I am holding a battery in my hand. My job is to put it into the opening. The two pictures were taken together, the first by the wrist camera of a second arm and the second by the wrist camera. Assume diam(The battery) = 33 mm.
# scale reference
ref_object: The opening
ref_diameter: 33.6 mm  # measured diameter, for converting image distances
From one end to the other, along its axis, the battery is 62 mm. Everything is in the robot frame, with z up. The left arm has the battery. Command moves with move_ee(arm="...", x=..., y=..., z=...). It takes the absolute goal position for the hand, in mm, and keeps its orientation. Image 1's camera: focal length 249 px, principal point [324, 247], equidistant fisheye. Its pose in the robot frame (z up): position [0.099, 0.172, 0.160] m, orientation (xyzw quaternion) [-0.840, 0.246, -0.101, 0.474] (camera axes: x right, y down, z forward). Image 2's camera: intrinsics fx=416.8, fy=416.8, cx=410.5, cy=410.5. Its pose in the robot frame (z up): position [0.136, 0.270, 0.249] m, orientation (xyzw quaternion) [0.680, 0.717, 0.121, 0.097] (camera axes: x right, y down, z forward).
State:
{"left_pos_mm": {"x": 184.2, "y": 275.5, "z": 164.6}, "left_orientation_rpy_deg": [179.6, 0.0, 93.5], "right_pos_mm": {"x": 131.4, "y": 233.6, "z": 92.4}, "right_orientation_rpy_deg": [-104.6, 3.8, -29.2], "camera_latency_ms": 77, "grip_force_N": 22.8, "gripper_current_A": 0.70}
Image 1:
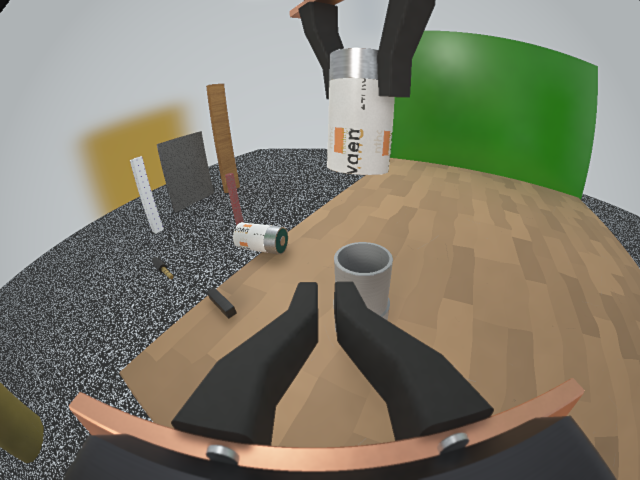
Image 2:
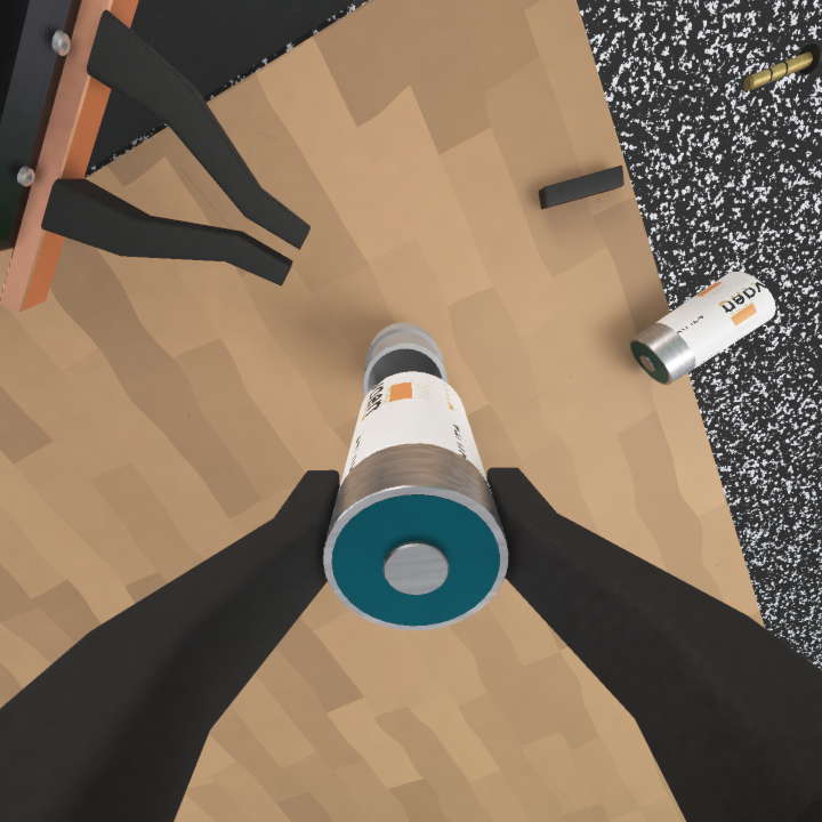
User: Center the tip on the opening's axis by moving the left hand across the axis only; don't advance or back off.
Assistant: move_ee(arm="left", x=187.7, y=274.3, z=164.6)
